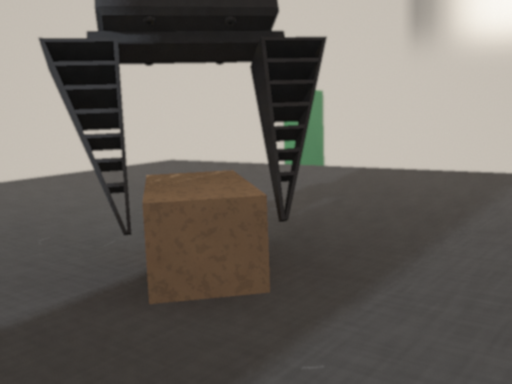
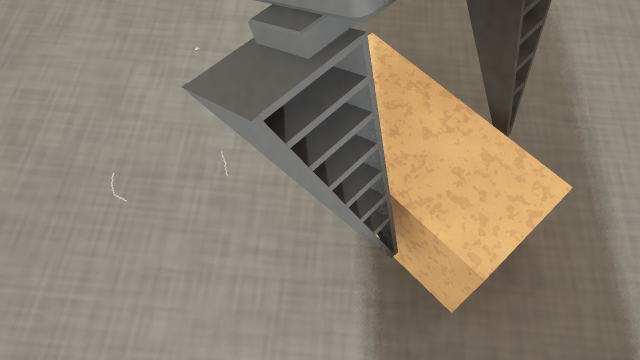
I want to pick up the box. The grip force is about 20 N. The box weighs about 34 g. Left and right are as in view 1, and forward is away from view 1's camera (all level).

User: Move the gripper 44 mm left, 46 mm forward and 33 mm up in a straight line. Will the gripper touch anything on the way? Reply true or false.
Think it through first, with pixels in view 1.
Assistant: Path of the gripper's tip: (208, 227) to (121, 141)
Height above the table: 20 mm to 54 mm
After 24 mm, a finger hits the box at (242, 177).
Answer: true
